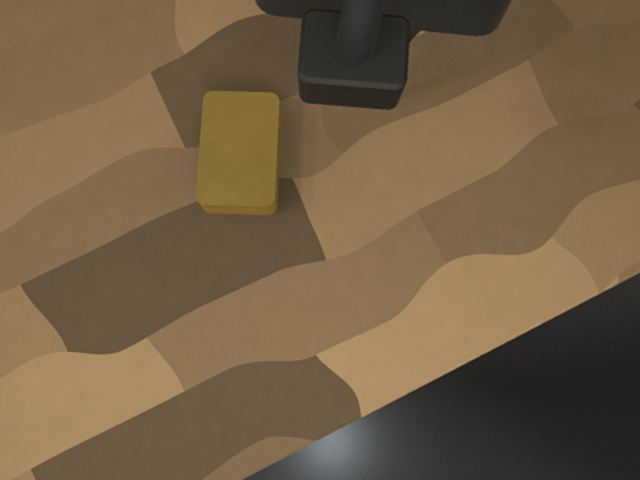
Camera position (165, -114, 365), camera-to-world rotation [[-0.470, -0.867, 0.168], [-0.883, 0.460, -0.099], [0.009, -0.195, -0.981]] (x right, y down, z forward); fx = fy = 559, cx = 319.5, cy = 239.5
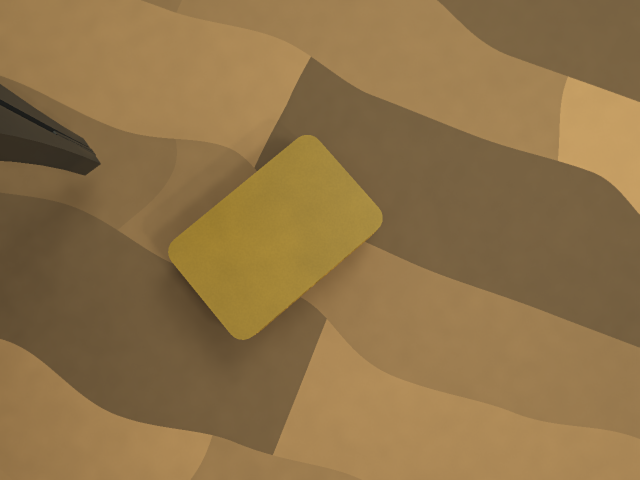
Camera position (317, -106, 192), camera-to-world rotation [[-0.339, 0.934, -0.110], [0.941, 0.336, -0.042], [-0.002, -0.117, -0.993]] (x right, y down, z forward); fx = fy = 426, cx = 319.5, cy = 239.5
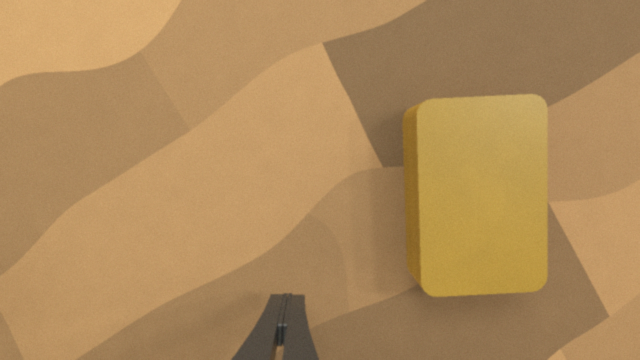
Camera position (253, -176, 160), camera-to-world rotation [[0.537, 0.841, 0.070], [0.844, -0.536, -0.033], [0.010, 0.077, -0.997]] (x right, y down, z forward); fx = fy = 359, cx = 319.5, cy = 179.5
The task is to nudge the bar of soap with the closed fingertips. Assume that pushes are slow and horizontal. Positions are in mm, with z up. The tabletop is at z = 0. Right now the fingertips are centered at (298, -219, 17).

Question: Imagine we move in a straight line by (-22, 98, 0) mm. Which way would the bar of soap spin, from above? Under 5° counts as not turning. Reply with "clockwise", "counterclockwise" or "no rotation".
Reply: clockwise
